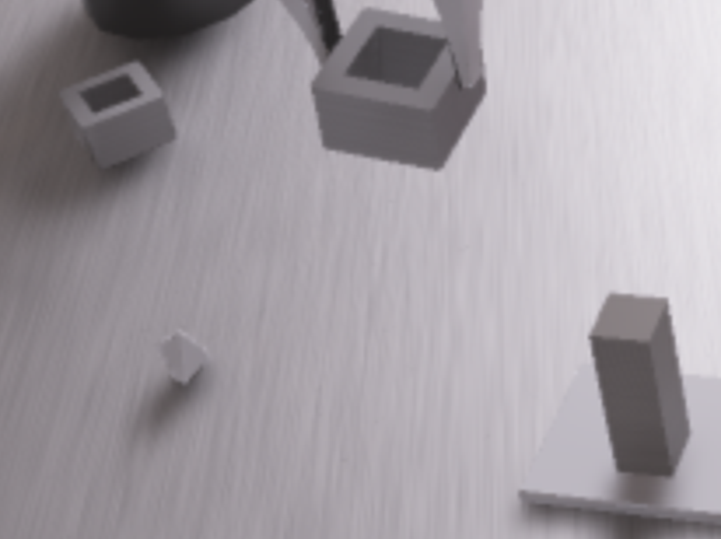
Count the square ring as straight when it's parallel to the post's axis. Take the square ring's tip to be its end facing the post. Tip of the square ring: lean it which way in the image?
Right
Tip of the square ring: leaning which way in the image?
Left
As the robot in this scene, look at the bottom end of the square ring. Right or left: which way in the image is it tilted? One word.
left
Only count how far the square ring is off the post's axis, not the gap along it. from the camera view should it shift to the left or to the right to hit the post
to the right
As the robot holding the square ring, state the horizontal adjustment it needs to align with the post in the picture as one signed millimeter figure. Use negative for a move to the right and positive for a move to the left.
-43 mm
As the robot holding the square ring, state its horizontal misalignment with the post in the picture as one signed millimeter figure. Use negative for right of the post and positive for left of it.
+43 mm
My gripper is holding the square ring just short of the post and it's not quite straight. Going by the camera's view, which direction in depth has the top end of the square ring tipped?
Toward the camera
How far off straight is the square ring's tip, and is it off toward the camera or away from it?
8°, away from the camera
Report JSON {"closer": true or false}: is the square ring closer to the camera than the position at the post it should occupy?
{"closer": true}
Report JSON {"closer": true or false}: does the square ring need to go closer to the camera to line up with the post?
{"closer": false}
